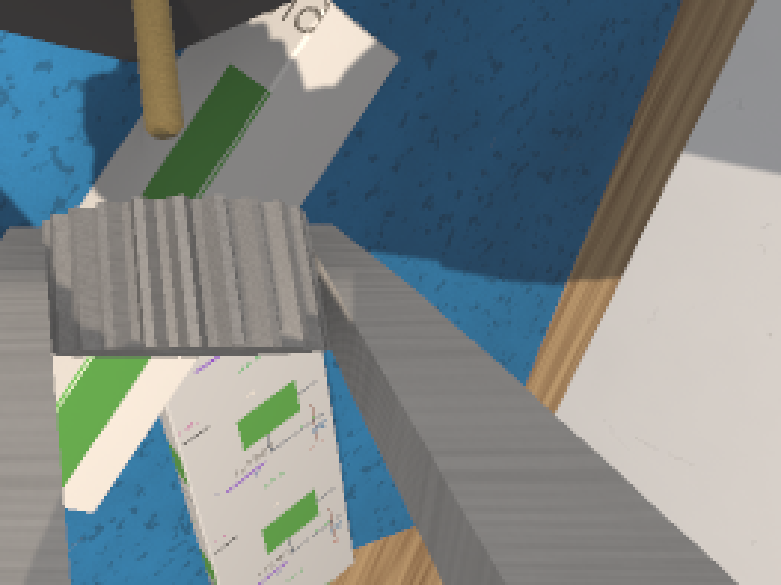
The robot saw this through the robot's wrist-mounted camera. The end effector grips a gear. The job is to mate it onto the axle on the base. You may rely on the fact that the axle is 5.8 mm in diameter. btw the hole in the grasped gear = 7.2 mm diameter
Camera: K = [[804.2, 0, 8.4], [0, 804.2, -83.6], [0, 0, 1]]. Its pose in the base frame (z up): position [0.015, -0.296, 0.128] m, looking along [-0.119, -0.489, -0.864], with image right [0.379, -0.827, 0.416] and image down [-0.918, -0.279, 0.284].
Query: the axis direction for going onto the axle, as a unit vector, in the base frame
[0.73, 0.00, -0.69]
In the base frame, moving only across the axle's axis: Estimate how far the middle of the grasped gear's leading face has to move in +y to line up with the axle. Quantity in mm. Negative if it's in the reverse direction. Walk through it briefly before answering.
Move right ≈ 0.5 mm, along [0.49, -0.70, 0.52]
Move away from the camera ≈ 0.3 mm, along [-0.48, -0.71, -0.51]
y: 0.5 × -0.7 + 0.3 × -0.71 = -0.6 mm
=> -0.6
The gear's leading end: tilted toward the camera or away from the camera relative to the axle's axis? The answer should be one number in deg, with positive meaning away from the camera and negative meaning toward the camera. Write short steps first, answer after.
If it were straight, the gear would be seen about 81° from end-on
It's seen about 81° from end-on
Its rear end leans 81 - 81 = 0°
=> 0
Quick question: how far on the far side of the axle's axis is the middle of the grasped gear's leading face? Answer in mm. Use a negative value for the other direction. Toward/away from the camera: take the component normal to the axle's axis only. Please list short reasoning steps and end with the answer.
Leading end at (170, 221), axle at (165, 136)
Gap along the axis ≈ 11.8 mm
Pushed straight on, it lands at (161, 135)
Its miss has a component of 0.6 px toward the camera
Scale that way ≈ 1.84 px/mm
Offset = 0.6 / 1.84 = 0.3 mm
=> -0.3
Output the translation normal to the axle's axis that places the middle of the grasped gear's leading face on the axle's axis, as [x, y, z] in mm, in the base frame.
[0.1, -0.6, 0.1]
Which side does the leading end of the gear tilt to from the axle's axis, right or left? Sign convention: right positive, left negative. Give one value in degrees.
0
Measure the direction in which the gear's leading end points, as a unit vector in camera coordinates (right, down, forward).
[-0.01, -0.86, 0.51]
